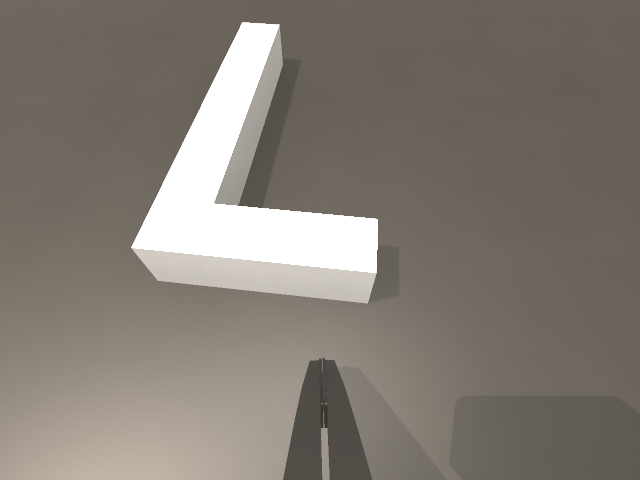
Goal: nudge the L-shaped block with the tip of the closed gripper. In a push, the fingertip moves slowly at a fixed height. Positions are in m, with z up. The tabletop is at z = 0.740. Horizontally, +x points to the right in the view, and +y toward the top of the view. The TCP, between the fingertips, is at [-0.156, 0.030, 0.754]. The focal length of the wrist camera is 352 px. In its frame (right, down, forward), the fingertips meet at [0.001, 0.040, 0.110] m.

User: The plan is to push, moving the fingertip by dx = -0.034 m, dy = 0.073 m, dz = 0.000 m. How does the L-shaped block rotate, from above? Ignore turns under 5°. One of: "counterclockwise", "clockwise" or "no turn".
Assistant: no turn

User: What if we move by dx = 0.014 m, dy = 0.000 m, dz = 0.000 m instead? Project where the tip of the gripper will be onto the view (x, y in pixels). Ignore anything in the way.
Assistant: [365, 369]

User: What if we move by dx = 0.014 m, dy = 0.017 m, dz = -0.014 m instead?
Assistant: [358, 329]

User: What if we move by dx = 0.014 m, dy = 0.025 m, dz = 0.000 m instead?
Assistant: [362, 296]

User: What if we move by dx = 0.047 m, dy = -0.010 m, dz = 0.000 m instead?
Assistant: [481, 403]

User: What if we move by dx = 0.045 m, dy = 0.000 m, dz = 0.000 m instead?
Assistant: [465, 369]
